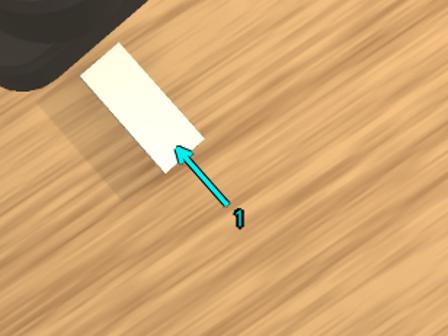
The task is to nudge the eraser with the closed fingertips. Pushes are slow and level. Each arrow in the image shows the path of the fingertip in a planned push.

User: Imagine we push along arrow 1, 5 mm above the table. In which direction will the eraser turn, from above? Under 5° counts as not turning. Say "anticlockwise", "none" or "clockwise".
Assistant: none
